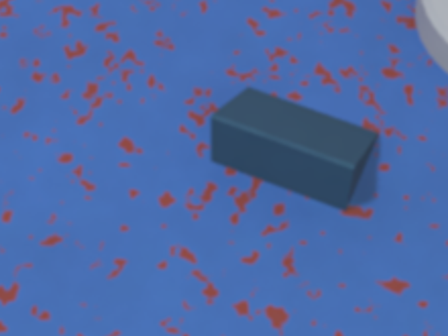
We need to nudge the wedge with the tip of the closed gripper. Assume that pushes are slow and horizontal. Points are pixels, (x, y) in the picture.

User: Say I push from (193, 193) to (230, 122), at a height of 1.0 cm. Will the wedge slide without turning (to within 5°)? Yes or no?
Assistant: No
